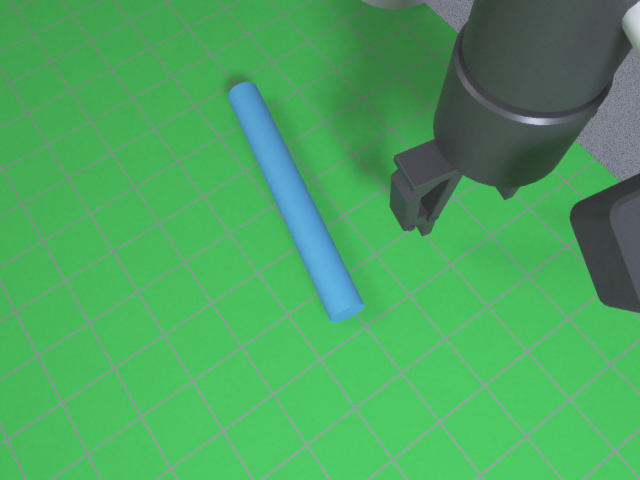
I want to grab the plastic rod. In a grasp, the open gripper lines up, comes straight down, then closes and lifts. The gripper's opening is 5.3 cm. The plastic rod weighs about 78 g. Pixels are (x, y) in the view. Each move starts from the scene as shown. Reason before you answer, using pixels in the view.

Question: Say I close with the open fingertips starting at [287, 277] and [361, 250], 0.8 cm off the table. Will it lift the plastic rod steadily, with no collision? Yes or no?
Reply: Way in: clear.
The fingers overlap it by 1.7 cm from their tips.
Width at the pads: 2.4 cm
Once gripped, the pads press on it head-on.
Weight: about 78 g
Center of mass: [290, 193], 5.7 cm horizontally from the middle of where it's gripped
The pads can hold that.
Answer: Yes

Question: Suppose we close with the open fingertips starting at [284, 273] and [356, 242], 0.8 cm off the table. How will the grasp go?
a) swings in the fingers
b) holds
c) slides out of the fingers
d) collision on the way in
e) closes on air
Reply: Way in: clear.
The fingers overlap it by 1.7 cm from their tips.
Width at the pads: 2.3 cm
Once gripped, the pads press on it head-on.
Weight: about 78 g
Center of mass: [290, 193], 5.1 cm horizontally from the middle of where it's gripped
The pads can hold that.
Answer: b
